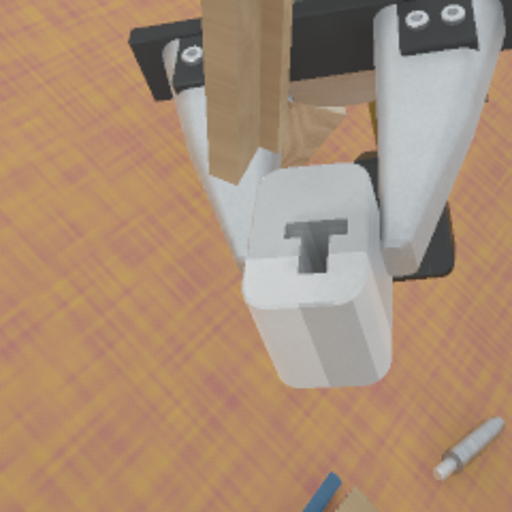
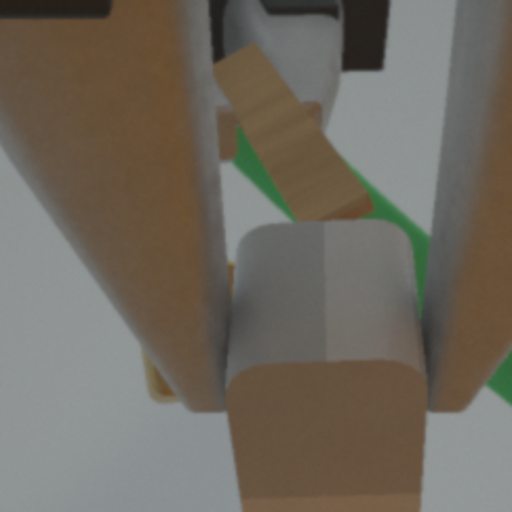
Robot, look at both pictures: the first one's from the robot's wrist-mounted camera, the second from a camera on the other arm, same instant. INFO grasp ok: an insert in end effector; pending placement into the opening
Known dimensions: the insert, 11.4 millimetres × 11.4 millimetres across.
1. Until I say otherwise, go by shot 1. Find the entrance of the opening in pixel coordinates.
[314, 246]

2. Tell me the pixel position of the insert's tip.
[238, 156]

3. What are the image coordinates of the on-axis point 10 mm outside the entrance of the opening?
[301, 210]

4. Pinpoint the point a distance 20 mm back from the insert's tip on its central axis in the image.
[238, 76]

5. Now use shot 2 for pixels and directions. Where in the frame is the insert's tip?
[349, 241]

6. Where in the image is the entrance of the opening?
[315, 345]

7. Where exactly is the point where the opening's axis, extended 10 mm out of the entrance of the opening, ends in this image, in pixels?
[315, 299]

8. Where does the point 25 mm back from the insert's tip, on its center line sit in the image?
[307, 177]

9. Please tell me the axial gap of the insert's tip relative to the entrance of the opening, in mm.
29.2

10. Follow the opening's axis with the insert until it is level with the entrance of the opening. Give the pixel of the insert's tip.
[355, 366]

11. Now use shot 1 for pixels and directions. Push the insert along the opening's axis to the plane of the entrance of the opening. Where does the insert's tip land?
[282, 267]

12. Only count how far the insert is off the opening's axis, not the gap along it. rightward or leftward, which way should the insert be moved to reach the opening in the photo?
rightward

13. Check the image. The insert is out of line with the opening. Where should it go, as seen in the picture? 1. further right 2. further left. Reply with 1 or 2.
1

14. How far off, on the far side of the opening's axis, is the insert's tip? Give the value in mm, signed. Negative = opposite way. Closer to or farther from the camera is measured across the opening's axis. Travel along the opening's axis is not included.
-1.9

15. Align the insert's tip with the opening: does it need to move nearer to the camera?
no

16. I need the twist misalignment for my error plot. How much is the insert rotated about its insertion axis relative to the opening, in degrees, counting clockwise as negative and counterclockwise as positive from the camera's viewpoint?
-19°

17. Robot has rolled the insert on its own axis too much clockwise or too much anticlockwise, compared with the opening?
clockwise

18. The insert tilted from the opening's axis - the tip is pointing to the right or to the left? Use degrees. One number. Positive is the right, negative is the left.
-12

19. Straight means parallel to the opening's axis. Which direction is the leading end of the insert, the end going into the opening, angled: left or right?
left

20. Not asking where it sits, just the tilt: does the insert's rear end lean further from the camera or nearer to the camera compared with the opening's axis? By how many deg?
13° nearer

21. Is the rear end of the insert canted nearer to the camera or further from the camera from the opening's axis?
nearer
